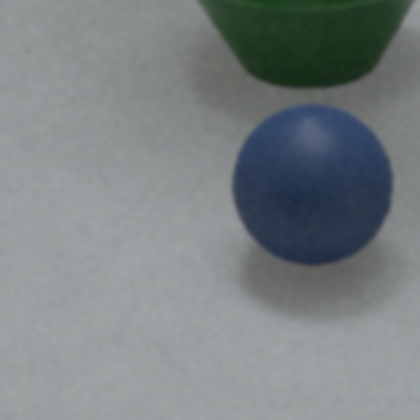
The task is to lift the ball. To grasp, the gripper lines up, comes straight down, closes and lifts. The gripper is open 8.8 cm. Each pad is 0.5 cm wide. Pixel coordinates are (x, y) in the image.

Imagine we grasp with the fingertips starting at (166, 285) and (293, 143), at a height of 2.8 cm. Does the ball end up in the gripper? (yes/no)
no
